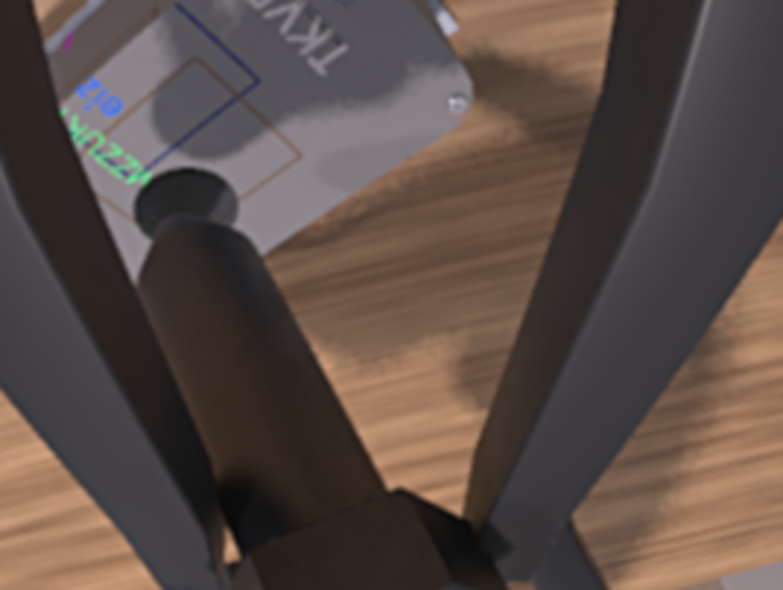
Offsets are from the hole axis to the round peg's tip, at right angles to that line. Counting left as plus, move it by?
-1.8 mm
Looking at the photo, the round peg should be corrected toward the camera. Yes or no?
No
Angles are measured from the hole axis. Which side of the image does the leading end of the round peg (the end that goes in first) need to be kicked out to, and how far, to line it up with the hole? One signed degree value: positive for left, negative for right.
-15°
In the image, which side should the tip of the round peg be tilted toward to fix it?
Right
